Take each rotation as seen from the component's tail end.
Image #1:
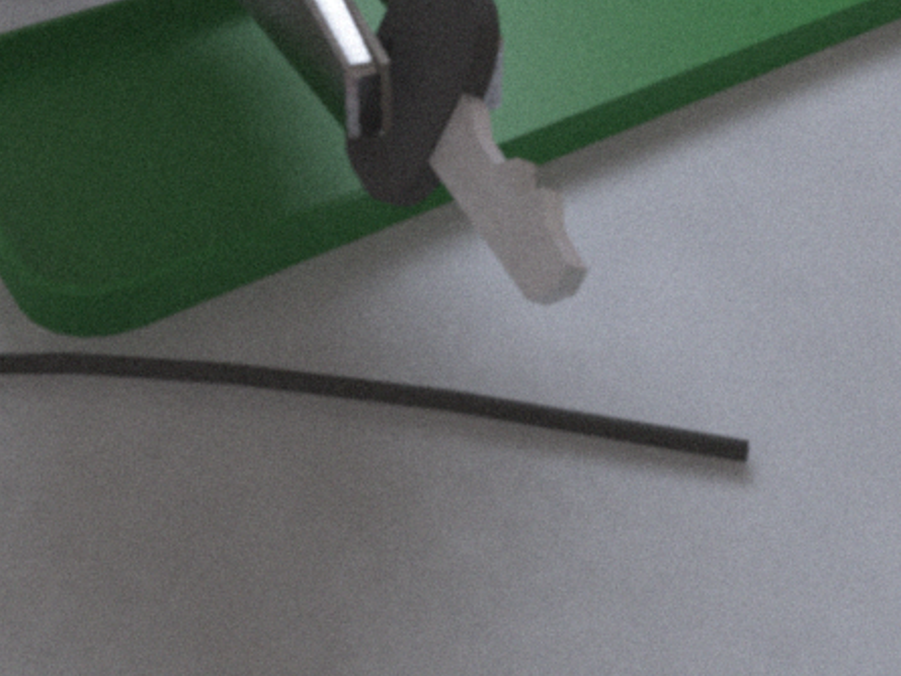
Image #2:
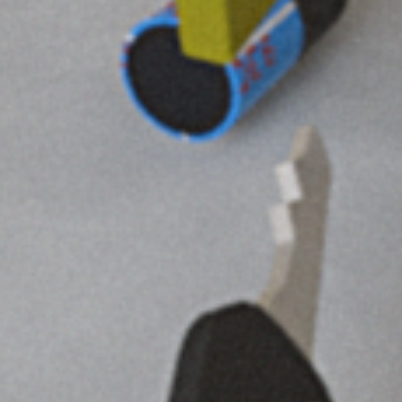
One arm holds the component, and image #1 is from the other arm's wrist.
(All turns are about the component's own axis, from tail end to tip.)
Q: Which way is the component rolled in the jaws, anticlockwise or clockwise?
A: anticlockwise
